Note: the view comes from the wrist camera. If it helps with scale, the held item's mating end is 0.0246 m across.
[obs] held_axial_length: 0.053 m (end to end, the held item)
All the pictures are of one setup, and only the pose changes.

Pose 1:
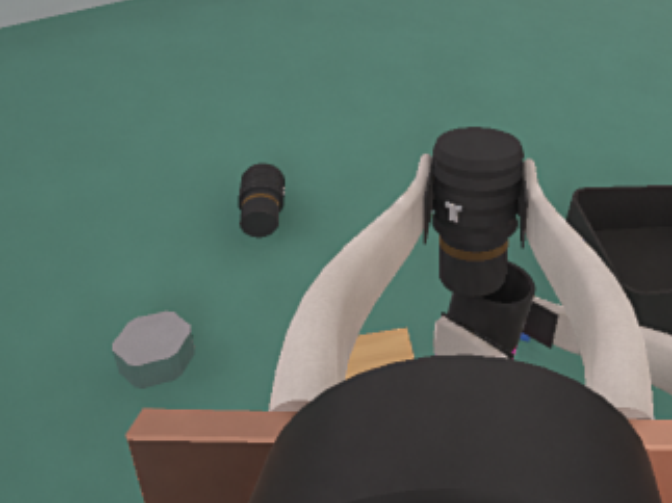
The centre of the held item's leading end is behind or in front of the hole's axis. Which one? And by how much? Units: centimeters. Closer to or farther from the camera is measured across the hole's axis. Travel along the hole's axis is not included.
0.9 cm in front
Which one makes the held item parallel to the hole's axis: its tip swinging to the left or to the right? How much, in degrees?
10° left
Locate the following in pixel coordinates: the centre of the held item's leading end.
(472, 276)

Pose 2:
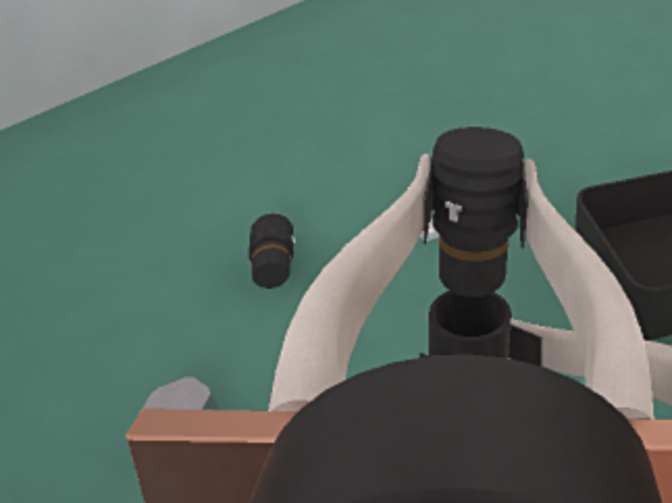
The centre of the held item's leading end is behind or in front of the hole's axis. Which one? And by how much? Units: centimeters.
0.2 cm behind
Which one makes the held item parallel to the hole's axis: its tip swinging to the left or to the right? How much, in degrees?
0°
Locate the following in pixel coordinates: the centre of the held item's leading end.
(472, 276)

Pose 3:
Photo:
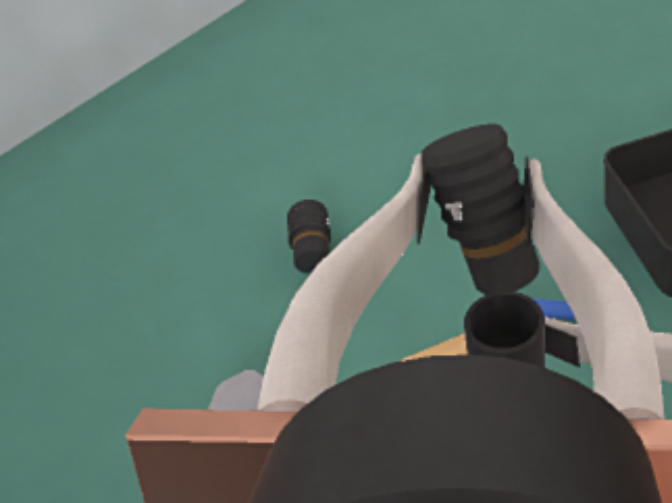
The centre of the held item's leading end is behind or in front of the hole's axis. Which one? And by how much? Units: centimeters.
0.0 cm
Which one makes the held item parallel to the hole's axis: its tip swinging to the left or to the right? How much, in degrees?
14° left
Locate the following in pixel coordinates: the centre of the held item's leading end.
(508, 276)

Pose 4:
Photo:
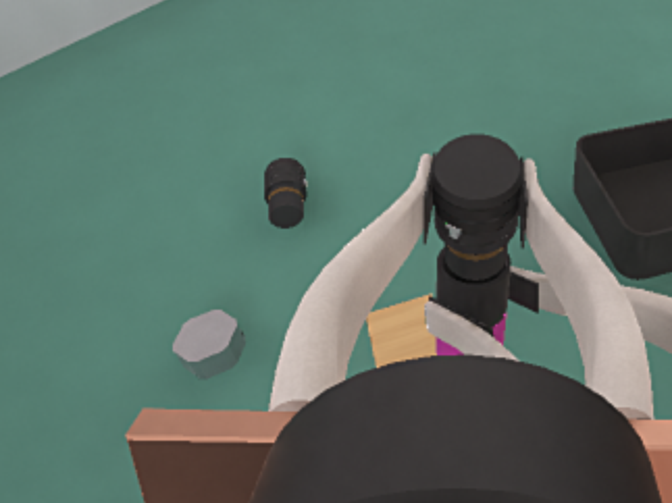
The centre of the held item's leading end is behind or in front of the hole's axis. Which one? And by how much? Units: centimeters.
0.7 cm in front
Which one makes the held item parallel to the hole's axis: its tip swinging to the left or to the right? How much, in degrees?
1° left
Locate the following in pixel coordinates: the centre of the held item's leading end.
(475, 253)

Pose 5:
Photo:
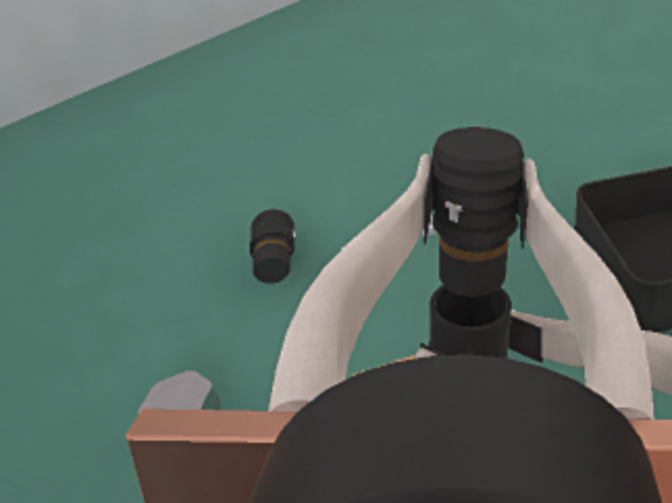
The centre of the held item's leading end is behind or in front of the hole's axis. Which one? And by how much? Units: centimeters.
0.0 cm
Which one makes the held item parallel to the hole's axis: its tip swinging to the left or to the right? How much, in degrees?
0°
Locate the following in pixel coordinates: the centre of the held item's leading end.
(472, 276)

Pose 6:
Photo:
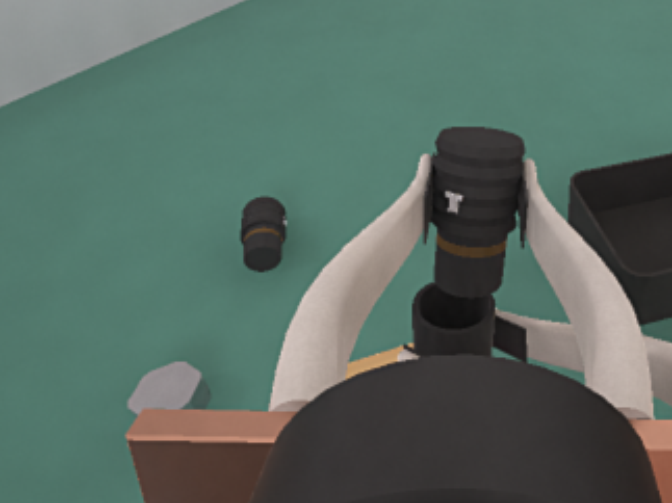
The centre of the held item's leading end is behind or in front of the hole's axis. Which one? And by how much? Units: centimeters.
0.3 cm in front
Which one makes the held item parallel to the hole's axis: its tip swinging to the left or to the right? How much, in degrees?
3° right
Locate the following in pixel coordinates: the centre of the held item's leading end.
(467, 281)

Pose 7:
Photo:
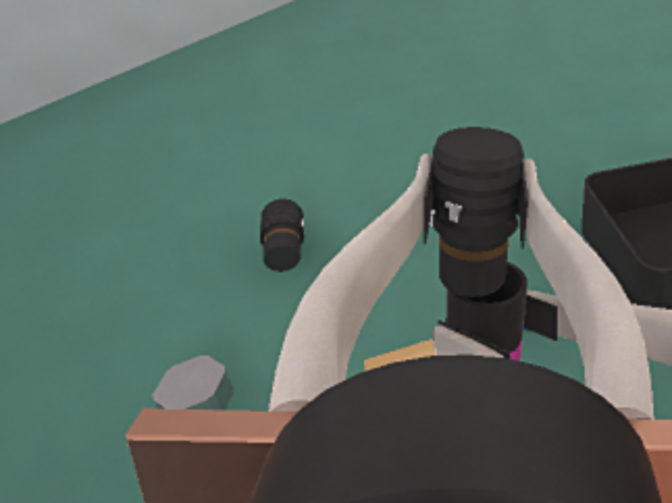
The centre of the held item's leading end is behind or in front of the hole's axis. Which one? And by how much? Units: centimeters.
0.6 cm in front
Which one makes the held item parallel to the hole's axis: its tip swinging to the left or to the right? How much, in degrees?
0°
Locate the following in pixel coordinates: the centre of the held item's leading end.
(472, 276)

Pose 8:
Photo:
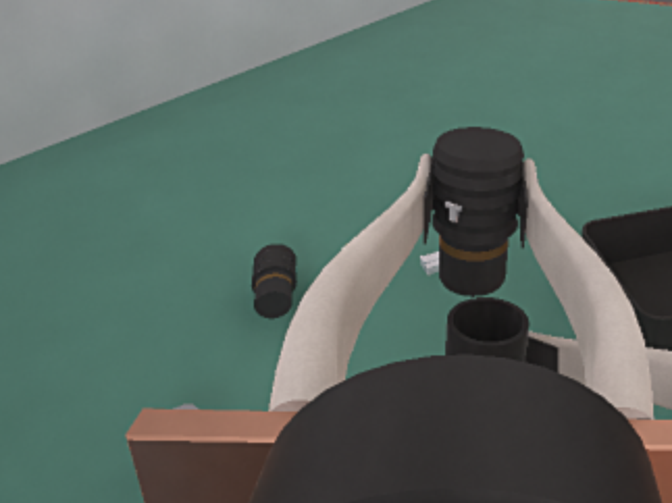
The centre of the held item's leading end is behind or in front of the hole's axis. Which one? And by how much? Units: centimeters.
0.2 cm behind
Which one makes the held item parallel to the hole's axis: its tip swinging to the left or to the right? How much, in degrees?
1° left
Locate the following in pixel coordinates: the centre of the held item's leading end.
(472, 276)
